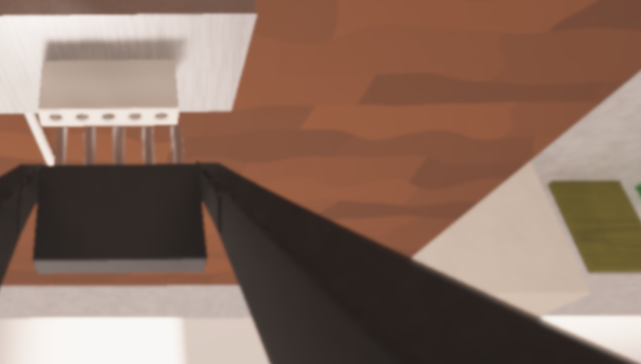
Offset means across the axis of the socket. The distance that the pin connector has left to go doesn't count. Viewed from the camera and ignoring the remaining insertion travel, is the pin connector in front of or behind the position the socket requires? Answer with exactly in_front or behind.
in_front
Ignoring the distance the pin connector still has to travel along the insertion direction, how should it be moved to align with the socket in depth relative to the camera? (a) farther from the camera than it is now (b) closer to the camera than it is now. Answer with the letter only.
a
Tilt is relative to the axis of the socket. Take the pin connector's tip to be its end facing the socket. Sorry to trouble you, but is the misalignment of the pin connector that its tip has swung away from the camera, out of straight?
Yes
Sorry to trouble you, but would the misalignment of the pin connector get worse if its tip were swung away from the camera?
Yes
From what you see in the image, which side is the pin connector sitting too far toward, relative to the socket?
The right
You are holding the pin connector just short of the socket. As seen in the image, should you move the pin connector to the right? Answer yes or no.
No
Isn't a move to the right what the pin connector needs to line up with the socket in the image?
No
